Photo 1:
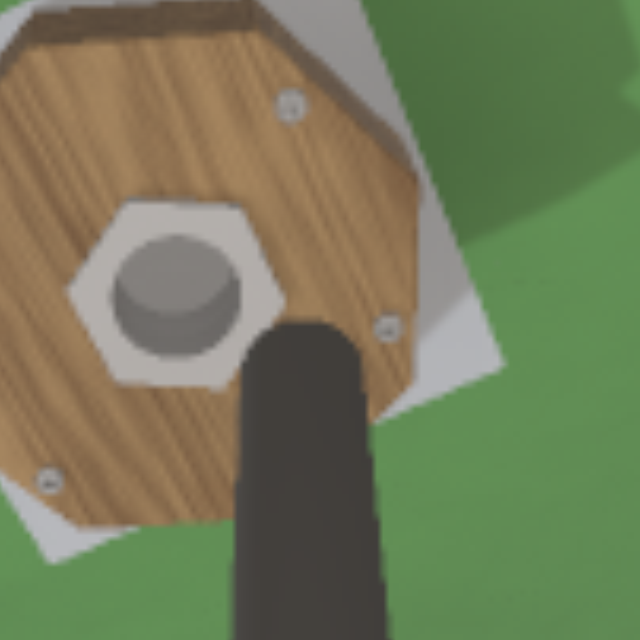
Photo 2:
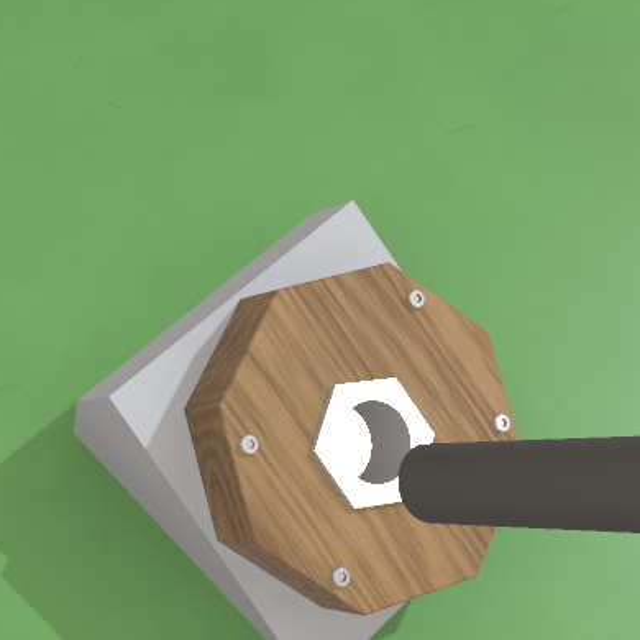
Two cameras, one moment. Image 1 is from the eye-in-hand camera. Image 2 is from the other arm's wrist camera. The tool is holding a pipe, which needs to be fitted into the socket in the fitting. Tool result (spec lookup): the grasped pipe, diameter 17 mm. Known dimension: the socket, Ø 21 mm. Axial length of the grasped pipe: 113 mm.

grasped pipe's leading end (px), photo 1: (301, 376)
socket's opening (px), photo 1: (176, 298)
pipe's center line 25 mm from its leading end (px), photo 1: (304, 463)
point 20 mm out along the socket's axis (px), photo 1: (180, 352)
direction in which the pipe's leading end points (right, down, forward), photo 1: [0.06, -0.59, 0.80]
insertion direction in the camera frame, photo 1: [-0.02, -0.60, 0.80]
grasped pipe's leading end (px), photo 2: (429, 483)
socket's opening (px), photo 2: (375, 442)
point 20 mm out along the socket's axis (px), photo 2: (422, 440)
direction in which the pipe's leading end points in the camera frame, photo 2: [-0.38, 0.19, 0.90]
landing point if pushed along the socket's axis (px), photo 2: (326, 481)
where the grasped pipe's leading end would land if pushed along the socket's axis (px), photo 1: (278, 257)
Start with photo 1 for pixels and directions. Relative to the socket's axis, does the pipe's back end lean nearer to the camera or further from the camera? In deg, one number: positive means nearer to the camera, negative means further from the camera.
1
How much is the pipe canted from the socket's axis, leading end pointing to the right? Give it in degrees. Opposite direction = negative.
4
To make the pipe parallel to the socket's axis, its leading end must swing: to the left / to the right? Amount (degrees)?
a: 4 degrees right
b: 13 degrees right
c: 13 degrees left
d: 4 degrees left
d
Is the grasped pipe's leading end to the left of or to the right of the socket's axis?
right
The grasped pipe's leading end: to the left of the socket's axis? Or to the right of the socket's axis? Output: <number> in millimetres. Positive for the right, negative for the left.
16.9
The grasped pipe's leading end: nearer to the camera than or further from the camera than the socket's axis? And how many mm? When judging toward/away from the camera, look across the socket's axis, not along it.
nearer, 4.3 mm
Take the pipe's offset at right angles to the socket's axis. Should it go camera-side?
No.
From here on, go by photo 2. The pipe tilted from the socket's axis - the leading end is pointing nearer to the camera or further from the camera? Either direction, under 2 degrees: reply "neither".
nearer
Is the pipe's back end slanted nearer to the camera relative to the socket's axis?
no
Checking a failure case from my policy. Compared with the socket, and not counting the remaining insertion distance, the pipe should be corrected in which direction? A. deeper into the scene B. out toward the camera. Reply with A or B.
A
